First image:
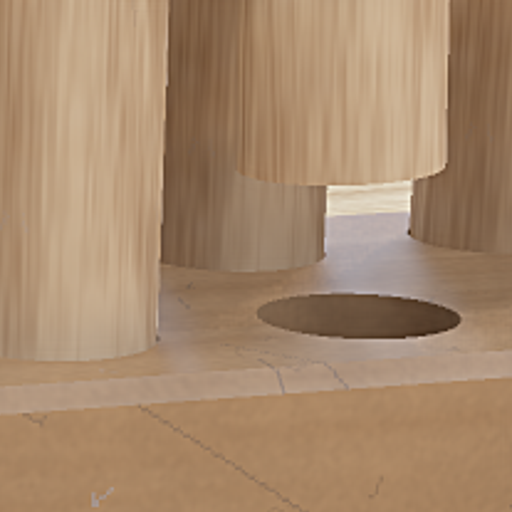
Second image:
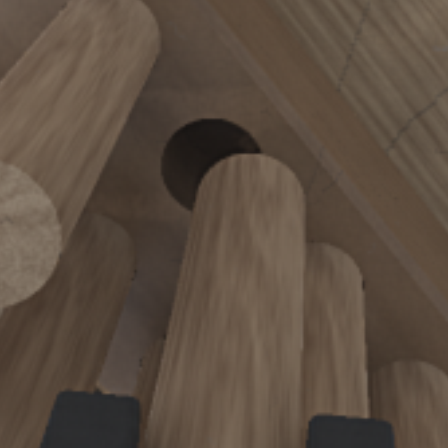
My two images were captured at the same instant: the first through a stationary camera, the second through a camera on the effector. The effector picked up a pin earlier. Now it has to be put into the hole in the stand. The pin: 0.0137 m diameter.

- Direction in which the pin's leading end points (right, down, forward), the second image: [0.00, -0.31, 0.95]
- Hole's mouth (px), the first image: [358, 315]
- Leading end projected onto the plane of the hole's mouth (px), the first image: [331, 333]
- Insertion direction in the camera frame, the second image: [0.02, -0.28, 0.96]
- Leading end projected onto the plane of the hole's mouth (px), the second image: [255, 172]

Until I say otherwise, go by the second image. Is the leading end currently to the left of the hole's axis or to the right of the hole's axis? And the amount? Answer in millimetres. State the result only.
Right, 5.8 mm

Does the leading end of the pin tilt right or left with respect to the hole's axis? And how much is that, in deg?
Left, 1°

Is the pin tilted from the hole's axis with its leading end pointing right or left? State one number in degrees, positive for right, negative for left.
-1
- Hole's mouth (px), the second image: [212, 167]
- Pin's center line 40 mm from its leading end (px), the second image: [230, 375]
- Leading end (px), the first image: [340, 166]
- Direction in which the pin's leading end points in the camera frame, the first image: [0.05, 0.95, 0.31]
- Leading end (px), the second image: [250, 204]
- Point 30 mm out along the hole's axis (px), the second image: [188, 261]

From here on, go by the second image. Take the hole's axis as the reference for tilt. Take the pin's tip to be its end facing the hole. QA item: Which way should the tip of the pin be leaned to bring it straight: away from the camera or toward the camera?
The tip should be leaned 2° away from the camera.

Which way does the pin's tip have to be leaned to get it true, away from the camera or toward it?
Away
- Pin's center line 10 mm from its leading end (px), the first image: [341, 15]
